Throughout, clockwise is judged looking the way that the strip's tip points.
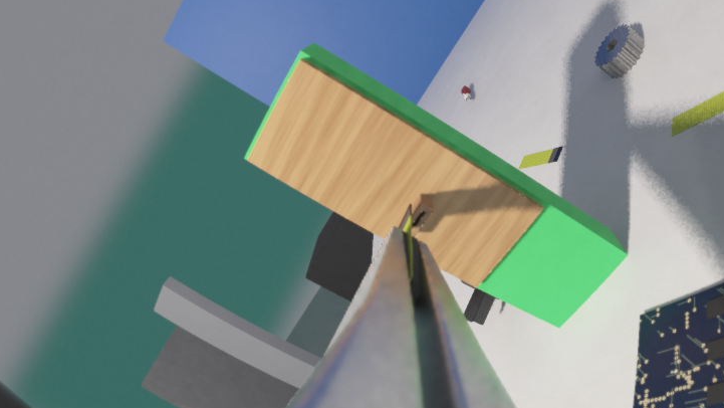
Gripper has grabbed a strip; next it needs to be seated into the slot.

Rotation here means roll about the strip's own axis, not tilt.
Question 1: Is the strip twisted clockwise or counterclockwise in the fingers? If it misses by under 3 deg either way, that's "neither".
counterclockwise
